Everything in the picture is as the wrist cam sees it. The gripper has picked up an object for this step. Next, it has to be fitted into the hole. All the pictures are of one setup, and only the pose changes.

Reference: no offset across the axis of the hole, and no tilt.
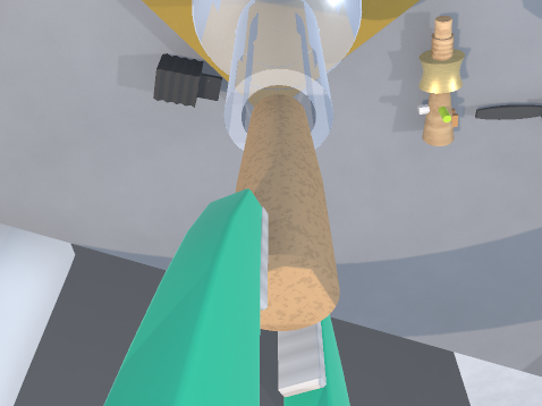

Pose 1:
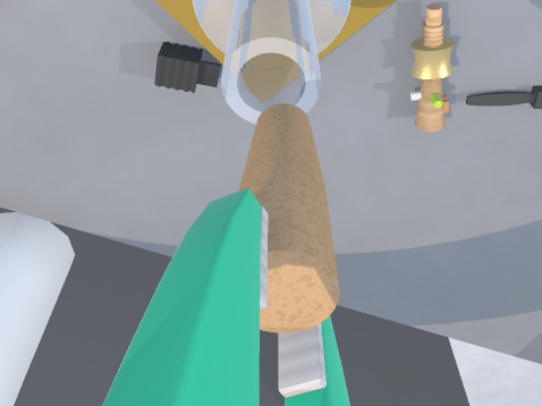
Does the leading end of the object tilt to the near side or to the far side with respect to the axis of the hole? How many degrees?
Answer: 3 deg to the far side
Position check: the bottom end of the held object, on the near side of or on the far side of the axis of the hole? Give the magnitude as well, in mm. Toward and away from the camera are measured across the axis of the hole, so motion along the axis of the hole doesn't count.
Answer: 3.4 mm to the far side
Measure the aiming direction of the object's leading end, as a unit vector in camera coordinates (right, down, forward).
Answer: [0.02, -0.51, 0.86]

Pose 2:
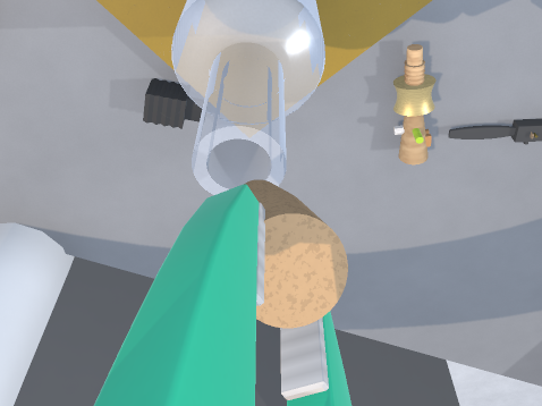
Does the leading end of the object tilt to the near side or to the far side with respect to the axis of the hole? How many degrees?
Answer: 31 deg to the far side
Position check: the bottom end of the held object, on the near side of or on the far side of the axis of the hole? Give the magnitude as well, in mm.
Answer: 1.0 mm to the far side
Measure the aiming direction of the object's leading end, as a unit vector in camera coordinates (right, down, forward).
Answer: [-0.13, -0.06, 0.99]

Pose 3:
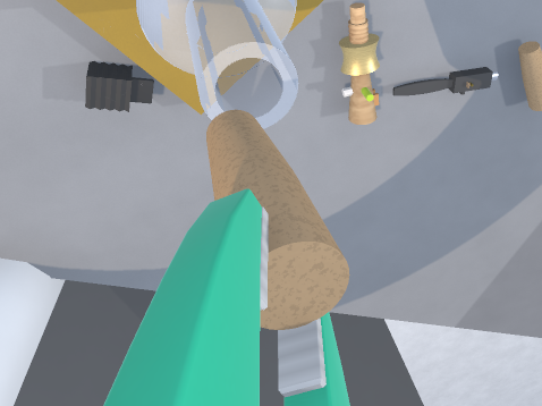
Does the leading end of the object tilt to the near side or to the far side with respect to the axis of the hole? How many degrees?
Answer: 3 deg to the far side
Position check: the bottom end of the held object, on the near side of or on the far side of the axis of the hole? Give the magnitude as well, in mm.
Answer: 2.7 mm to the far side
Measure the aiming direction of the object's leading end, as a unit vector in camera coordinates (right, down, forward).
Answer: [-0.25, -0.46, 0.85]

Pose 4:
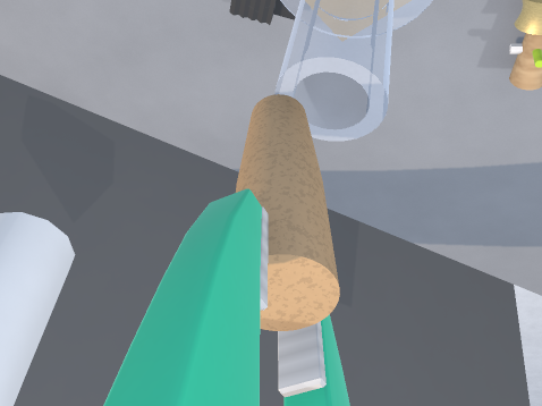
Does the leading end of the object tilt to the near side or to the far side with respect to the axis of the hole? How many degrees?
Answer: 14 deg to the far side
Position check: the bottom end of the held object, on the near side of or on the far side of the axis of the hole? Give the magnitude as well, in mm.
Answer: 5.6 mm to the far side
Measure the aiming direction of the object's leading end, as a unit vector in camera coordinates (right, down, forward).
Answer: [0.00, -0.56, 0.83]

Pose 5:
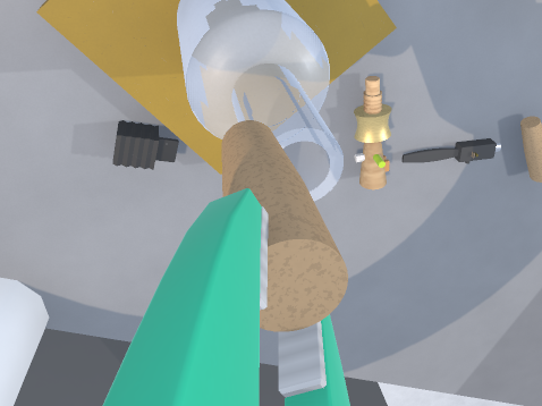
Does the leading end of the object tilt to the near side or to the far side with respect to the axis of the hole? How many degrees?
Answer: 3 deg to the far side
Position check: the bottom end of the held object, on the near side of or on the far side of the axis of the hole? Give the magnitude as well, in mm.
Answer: 18.3 mm to the near side
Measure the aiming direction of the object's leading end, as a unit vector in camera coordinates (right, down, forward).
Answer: [-0.17, -0.41, 0.90]

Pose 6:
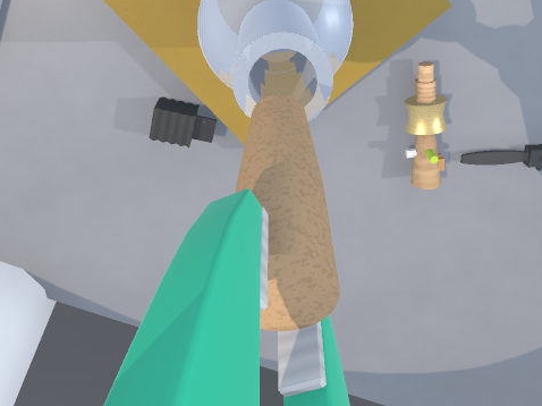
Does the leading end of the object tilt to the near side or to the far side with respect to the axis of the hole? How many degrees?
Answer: 10 deg to the near side
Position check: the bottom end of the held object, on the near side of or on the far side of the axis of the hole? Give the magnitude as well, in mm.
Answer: 3.9 mm to the far side
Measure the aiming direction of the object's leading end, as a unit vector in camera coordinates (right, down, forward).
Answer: [0.00, -0.56, 0.83]
